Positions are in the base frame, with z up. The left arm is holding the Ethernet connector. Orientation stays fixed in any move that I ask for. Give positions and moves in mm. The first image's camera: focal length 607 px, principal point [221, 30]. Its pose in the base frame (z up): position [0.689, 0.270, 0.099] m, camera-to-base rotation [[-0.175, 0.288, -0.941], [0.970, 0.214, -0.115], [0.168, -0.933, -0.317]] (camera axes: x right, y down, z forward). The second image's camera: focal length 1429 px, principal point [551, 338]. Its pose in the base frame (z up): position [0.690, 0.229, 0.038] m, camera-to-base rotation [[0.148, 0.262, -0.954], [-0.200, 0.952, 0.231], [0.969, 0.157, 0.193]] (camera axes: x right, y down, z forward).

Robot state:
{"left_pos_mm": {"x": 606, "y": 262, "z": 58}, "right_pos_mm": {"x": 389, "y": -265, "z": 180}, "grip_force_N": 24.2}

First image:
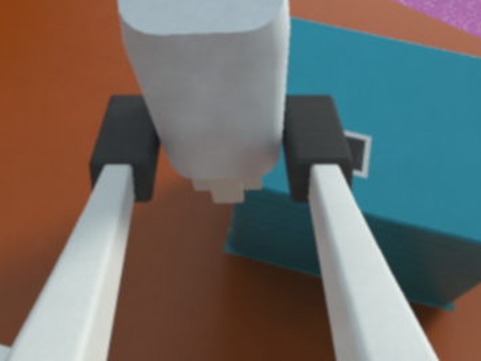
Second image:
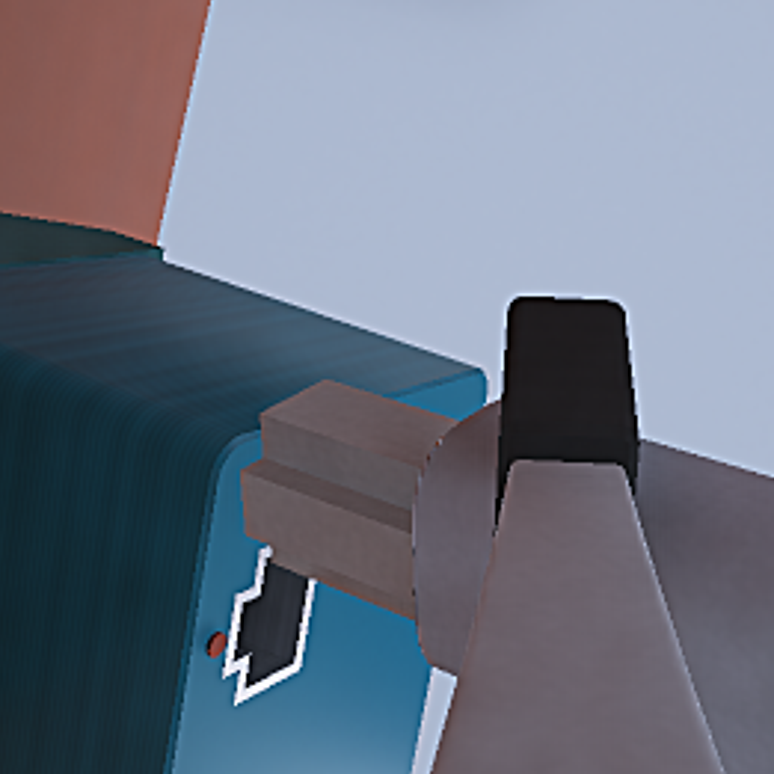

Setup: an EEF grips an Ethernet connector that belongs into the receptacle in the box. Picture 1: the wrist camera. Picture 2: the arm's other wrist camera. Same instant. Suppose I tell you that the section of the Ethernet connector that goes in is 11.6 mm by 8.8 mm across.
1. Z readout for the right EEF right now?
180
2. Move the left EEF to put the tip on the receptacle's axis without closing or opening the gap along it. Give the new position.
{"x": 595, "y": 281, "z": 66}
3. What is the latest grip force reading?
24.2 N
